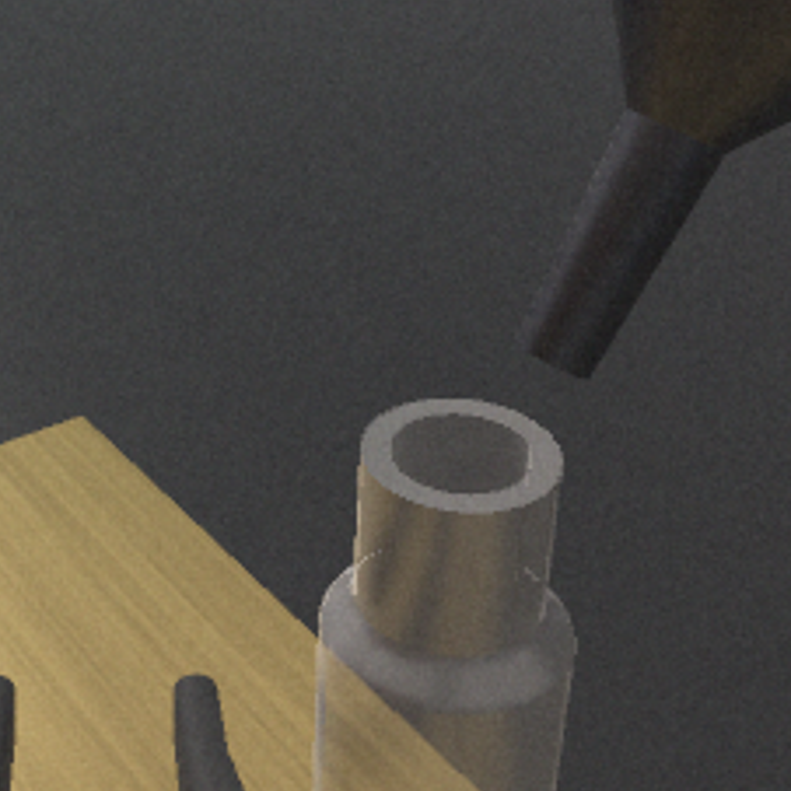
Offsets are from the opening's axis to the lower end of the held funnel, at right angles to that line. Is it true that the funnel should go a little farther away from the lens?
No
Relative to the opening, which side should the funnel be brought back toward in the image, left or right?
Left
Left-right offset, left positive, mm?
-7 mm
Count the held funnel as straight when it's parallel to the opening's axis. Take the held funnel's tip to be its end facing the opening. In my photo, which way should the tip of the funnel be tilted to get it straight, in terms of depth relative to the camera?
Away from the camera
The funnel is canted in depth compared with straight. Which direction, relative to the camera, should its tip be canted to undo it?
Away from the camera
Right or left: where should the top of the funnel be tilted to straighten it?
left
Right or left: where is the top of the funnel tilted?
right
